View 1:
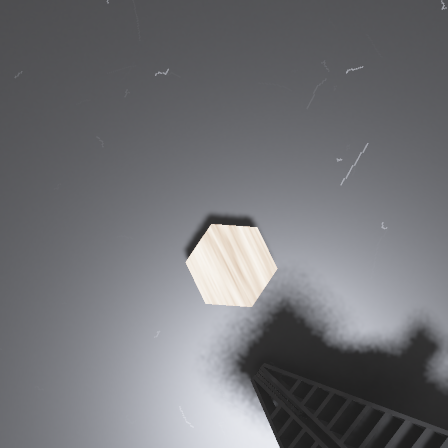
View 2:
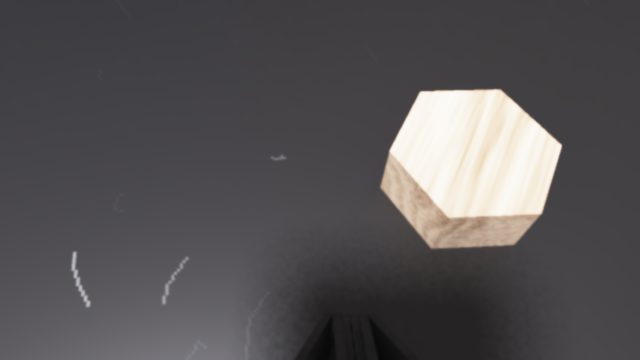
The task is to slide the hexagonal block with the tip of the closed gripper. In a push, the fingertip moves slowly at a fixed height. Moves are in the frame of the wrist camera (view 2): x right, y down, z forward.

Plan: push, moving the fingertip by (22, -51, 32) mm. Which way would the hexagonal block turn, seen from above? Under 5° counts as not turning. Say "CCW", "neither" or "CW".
CW

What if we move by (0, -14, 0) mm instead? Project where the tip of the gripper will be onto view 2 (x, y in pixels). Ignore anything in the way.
(348, 271)

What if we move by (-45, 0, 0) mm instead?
(145, 332)
